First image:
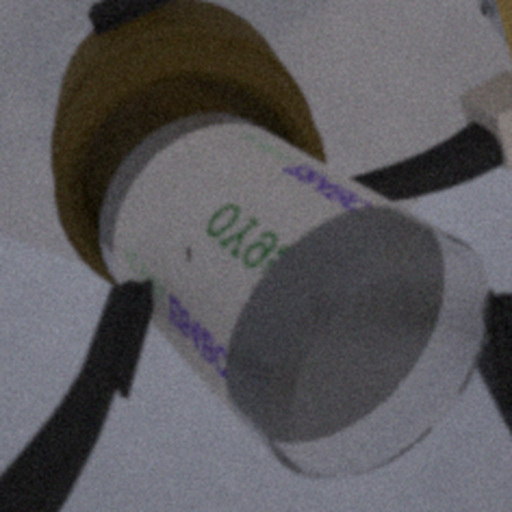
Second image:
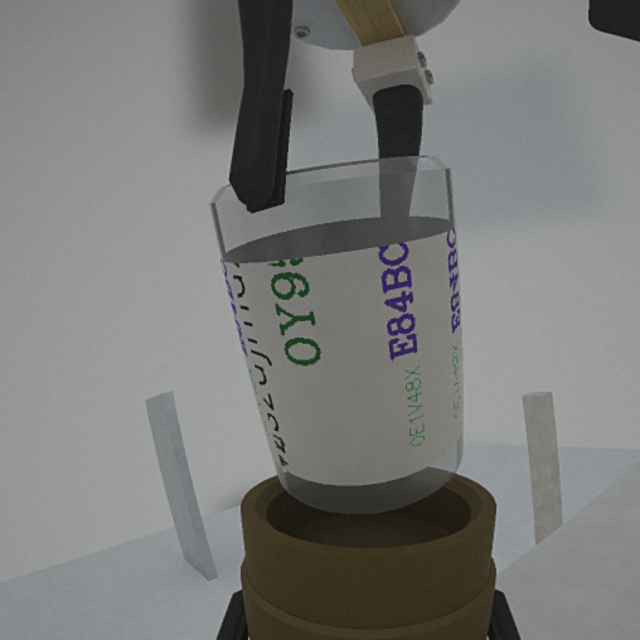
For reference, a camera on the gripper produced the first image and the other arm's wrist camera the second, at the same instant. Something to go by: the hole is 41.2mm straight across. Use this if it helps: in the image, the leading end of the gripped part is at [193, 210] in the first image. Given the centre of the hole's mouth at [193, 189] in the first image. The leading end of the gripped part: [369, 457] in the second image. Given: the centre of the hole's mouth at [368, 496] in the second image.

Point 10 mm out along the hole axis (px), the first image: [199, 215]
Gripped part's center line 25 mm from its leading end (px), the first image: [271, 274]
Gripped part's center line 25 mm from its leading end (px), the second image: [352, 338]
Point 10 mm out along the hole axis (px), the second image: [368, 448]
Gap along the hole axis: 8.0 mm
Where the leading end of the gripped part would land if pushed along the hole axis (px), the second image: [369, 495]
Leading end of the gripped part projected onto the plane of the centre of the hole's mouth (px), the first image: [188, 190]
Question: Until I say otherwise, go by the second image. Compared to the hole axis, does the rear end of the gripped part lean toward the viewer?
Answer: Yes
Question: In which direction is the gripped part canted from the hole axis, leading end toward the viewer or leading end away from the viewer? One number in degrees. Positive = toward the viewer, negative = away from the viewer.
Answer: -20
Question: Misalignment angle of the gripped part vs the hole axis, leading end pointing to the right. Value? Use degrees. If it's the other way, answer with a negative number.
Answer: 7
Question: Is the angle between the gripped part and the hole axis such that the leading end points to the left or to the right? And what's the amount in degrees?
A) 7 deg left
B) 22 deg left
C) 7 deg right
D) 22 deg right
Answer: C
